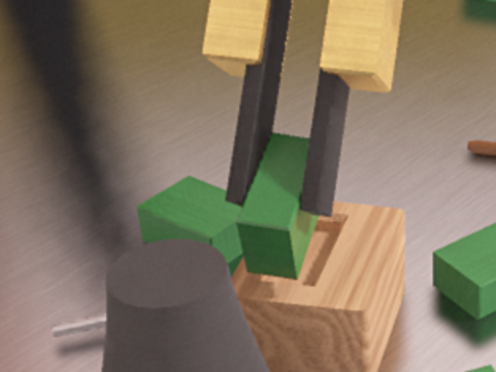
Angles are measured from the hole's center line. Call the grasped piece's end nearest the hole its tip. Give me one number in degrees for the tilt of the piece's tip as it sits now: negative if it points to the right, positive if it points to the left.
-2°
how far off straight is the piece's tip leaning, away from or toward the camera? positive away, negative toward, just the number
+18°
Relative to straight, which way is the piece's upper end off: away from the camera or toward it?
Its upper end is off toward the camera.
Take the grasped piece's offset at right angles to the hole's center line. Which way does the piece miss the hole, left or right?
left
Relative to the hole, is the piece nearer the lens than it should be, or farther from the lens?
Nearer
